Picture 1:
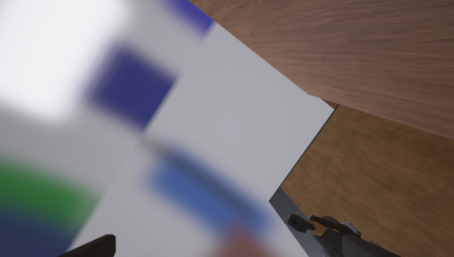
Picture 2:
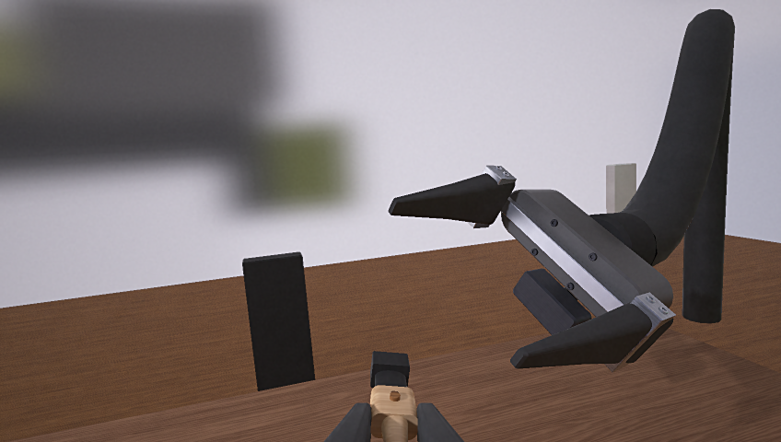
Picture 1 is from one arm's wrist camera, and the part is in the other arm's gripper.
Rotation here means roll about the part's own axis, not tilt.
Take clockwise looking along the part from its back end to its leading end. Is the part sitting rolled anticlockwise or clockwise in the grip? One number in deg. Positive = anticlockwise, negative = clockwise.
-6
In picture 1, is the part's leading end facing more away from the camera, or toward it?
Toward
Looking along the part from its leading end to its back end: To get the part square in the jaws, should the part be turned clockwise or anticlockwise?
Clockwise
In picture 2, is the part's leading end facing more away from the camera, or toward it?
Away
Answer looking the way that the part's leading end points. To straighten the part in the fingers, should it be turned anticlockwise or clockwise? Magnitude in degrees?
Anticlockwise, 6 degrees
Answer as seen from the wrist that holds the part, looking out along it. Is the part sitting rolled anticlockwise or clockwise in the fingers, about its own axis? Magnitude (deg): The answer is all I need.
Clockwise, 6 degrees
